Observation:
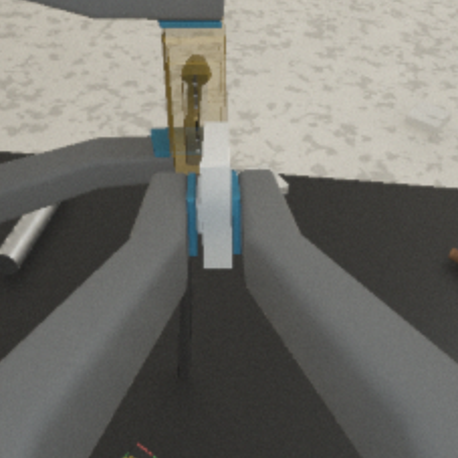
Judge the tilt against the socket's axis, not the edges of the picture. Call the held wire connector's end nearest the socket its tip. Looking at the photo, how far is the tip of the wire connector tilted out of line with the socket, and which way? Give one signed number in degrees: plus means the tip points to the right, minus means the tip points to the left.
2°

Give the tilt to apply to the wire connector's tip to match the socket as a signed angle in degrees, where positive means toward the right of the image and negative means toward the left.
-2°

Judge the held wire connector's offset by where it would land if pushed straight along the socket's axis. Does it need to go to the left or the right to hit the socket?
left

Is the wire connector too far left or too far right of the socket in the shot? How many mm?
Right, 5 mm

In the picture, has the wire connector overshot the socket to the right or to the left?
It has overshot to the right.

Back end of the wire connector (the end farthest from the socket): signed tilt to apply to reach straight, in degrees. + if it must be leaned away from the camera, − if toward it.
4°

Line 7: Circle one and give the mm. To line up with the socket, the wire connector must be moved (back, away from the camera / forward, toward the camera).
Forward, toward the camera, 10 mm

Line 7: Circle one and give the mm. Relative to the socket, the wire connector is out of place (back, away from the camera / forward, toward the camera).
Back, away from the camera, 10 mm

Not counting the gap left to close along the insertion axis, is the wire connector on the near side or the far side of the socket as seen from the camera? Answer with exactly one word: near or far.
far
